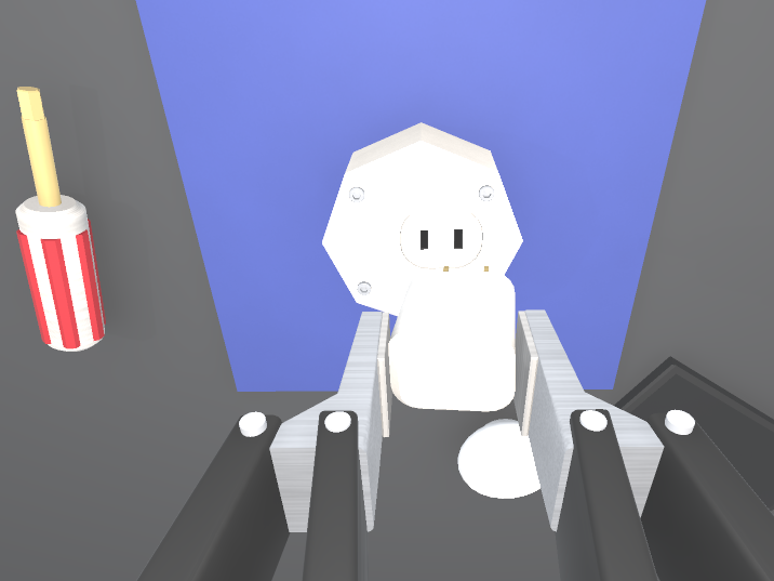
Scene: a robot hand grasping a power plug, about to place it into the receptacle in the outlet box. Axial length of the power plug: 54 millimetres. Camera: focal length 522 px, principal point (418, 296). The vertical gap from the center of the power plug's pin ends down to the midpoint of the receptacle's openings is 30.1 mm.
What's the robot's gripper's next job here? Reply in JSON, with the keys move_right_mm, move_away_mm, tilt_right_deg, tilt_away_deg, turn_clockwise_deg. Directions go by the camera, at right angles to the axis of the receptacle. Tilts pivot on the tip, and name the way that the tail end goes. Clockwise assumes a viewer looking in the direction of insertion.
{"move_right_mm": -7.5, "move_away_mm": 1.2, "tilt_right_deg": 8, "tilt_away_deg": 3, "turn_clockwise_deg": 4}
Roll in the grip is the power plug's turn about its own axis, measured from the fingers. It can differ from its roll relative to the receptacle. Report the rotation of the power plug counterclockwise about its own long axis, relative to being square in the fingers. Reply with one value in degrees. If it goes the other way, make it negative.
+4
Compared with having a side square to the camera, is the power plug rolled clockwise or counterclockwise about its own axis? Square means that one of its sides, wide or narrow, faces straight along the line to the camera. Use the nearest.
Counterclockwise
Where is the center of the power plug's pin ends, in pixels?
(466, 274)
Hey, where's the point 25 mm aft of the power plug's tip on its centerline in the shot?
(460, 315)
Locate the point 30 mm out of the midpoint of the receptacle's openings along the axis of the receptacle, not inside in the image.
(444, 279)
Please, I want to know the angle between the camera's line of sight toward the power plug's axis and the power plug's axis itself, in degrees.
28°
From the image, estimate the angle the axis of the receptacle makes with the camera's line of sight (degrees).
26°
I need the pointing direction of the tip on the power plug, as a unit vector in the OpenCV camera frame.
[0.15, -0.50, 0.85]
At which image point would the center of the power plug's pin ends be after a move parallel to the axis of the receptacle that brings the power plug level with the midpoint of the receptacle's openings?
(460, 234)
